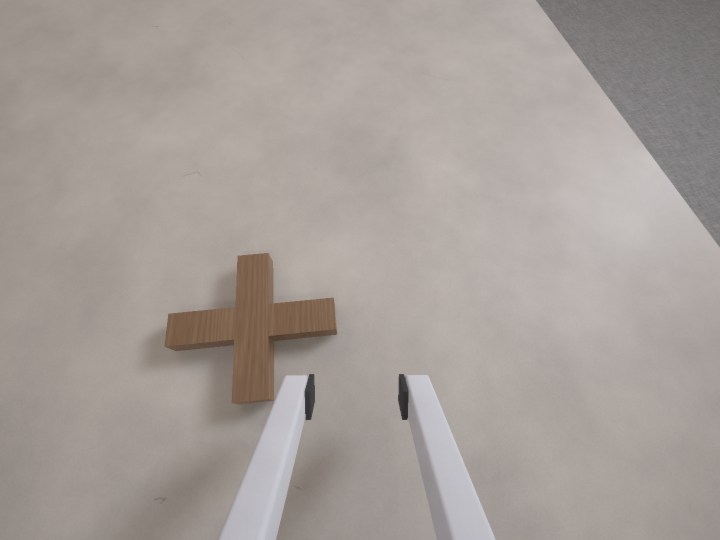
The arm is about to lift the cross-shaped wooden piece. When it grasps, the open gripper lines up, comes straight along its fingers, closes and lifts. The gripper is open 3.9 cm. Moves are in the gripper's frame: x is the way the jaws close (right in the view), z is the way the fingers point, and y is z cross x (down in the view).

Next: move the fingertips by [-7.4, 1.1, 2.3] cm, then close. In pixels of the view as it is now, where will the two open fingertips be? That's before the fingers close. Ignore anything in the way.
[182, 383] and [255, 383]

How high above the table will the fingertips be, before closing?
0.9 cm

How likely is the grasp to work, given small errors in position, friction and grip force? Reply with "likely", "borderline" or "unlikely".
unlikely
